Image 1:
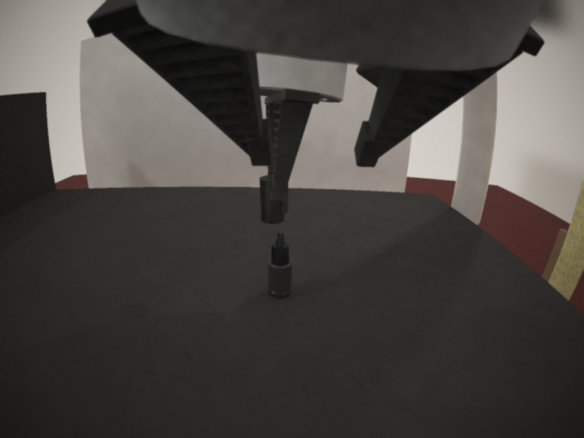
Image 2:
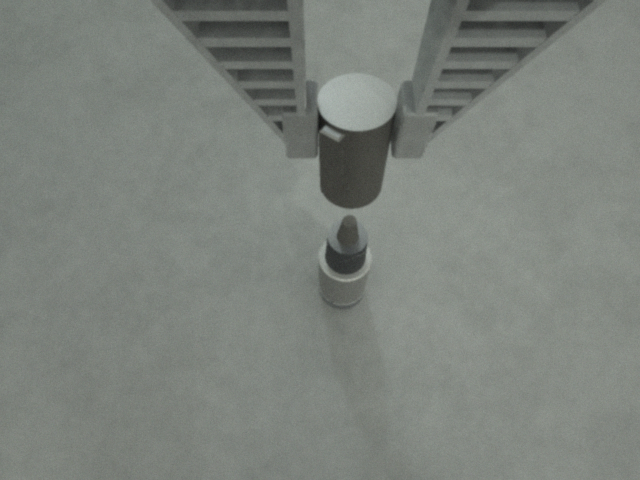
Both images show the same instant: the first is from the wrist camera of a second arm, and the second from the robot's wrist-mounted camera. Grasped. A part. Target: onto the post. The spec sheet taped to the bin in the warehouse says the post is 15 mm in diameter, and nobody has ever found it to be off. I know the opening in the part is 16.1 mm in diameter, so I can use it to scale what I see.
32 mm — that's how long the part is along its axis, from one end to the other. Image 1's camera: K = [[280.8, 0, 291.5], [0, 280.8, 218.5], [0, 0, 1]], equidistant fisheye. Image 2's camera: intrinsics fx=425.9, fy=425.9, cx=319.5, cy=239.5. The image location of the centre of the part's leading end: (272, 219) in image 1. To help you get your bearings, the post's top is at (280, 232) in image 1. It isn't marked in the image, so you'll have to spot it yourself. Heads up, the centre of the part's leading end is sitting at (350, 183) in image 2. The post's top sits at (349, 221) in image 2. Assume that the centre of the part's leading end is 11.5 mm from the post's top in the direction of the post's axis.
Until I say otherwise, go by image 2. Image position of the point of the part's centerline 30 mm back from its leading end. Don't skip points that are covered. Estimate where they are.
(356, 107)
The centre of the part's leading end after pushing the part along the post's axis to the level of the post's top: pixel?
(348, 204)
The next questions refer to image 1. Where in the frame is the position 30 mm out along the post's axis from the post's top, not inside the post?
(281, 195)
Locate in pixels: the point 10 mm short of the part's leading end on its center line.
(272, 206)
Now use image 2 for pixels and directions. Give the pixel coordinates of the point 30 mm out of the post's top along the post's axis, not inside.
(356, 161)
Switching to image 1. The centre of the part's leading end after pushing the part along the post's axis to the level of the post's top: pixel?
(272, 233)
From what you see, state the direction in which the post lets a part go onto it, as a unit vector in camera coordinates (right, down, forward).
[-0.03, 0.93, 0.38]
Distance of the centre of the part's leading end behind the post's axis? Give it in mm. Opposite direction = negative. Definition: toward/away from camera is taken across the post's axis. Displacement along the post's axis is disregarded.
-1.0
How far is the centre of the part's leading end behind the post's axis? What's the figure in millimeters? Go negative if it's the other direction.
-1.0
